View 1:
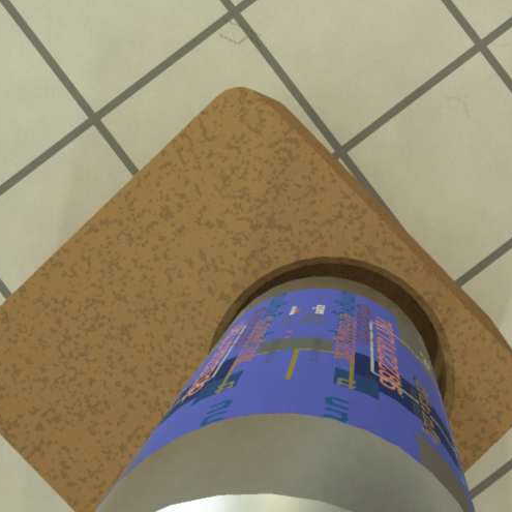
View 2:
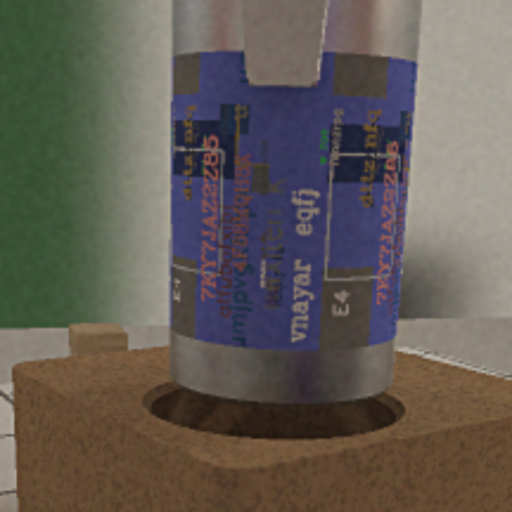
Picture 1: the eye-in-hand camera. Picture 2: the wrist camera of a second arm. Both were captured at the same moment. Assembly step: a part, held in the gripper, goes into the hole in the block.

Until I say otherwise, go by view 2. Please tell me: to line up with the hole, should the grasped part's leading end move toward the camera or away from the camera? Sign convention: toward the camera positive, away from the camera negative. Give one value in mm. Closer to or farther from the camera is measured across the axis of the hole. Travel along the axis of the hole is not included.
1.3

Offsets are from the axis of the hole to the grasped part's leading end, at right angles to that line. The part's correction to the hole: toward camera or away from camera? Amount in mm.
Toward camera, 1.3 mm.

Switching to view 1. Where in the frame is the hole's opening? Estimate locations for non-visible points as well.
[330, 381]

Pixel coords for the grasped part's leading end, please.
[322, 384]

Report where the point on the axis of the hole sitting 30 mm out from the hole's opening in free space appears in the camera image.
[320, 444]

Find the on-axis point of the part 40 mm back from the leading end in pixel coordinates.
[306, 480]

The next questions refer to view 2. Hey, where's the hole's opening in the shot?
[273, 401]

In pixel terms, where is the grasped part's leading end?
[279, 382]

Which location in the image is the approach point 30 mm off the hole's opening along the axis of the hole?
[278, 275]

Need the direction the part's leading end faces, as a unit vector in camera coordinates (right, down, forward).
[-0.03, 0.96, 0.29]

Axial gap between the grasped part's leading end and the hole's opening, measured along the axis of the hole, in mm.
4.3 mm

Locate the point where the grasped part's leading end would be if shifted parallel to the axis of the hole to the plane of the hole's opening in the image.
[279, 400]

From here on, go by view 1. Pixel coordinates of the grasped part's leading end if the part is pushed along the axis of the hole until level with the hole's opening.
[324, 376]
